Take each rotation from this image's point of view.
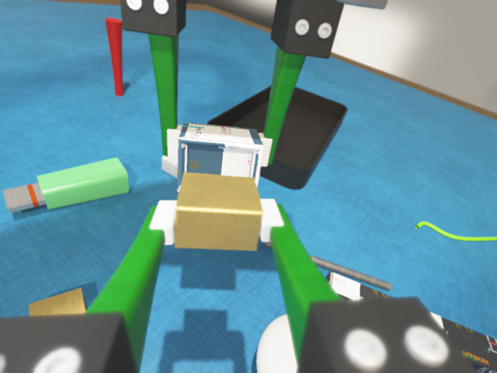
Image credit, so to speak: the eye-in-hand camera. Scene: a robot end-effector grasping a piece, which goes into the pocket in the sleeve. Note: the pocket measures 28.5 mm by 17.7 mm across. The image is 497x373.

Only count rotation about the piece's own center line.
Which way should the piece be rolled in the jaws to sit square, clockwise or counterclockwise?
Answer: Counterclockwise

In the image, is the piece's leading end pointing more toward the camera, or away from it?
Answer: Away
